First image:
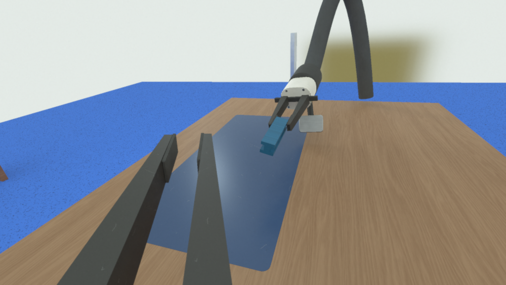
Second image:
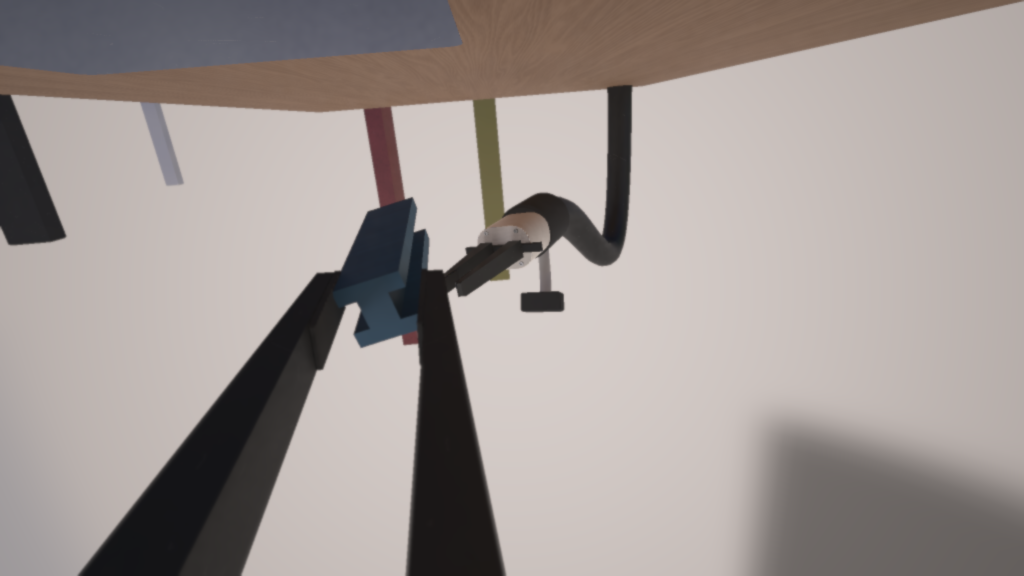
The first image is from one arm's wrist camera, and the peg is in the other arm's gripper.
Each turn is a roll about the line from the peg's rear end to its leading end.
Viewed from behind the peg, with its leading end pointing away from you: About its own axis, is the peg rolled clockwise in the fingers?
no
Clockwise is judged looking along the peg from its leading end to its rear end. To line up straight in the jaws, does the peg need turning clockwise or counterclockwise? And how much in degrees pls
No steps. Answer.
counterclockwise, 18 degrees
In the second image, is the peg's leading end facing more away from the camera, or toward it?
away
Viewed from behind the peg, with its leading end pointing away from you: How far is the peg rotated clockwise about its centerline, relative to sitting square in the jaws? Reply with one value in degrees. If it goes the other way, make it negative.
-18
